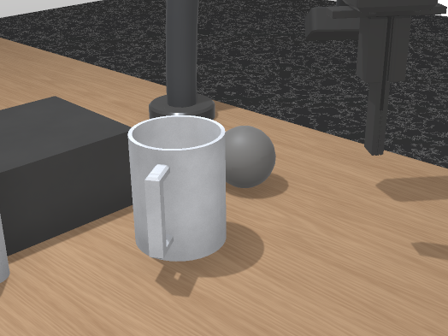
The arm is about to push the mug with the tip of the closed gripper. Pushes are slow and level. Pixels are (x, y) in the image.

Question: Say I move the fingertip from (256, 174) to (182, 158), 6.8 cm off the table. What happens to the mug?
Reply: It slides, and turns counterclockwise by about 40° (seen from above).

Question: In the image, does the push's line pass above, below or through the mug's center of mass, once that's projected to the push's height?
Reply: Above it

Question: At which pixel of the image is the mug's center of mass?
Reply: (177, 196)

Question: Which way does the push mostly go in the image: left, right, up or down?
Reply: left
